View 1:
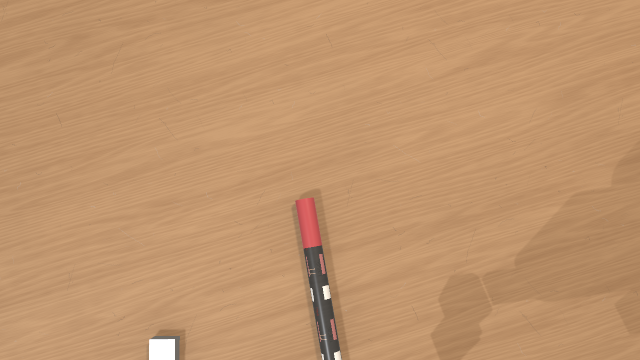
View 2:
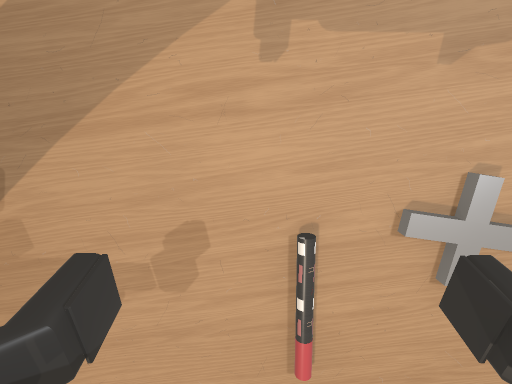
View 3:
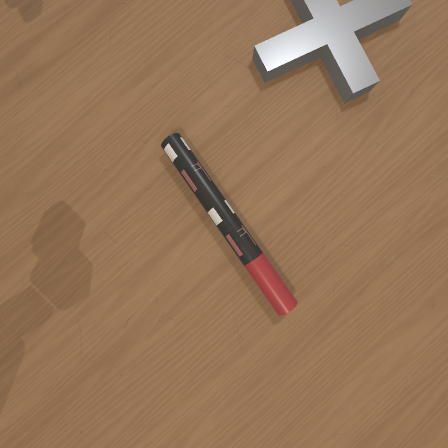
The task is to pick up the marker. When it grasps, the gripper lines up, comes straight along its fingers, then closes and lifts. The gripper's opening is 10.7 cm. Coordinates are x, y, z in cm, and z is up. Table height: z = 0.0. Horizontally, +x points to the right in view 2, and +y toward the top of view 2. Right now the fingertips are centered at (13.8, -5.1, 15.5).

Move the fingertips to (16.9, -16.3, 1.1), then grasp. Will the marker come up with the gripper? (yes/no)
yes

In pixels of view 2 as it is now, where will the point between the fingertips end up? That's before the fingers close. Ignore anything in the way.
(297, 311)

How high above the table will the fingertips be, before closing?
1.1 cm
